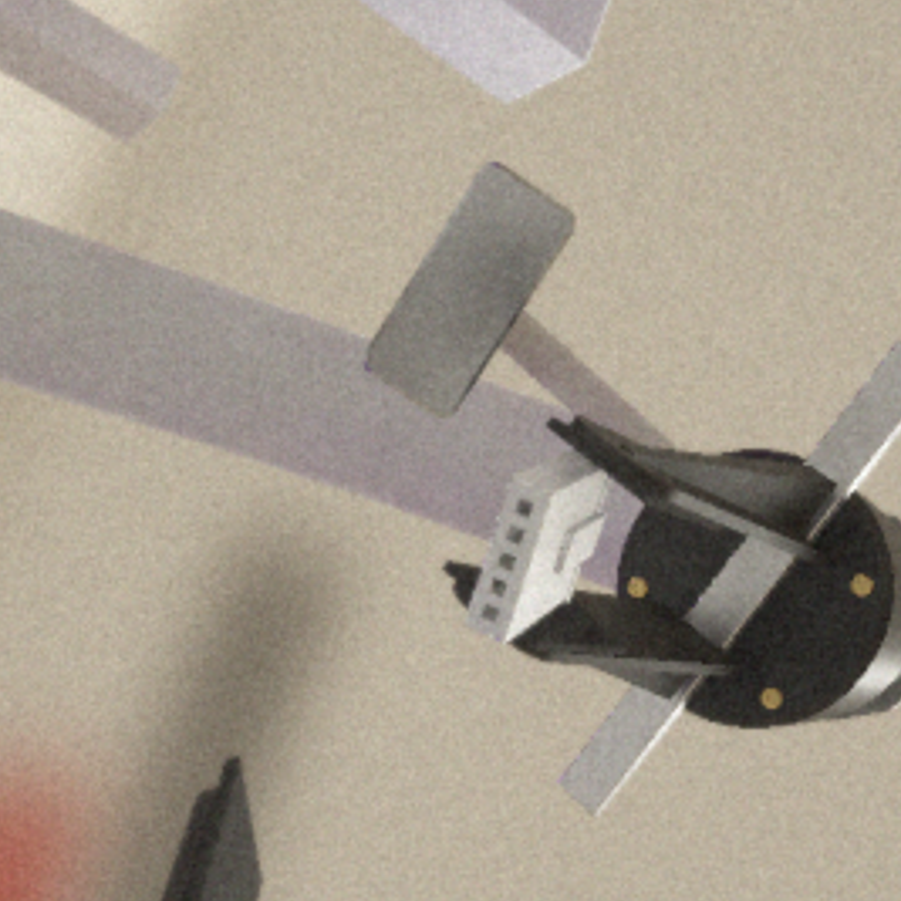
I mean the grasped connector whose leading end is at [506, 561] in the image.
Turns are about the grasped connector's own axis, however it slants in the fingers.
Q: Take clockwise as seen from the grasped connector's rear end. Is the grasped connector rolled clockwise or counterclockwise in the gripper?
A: Clockwise
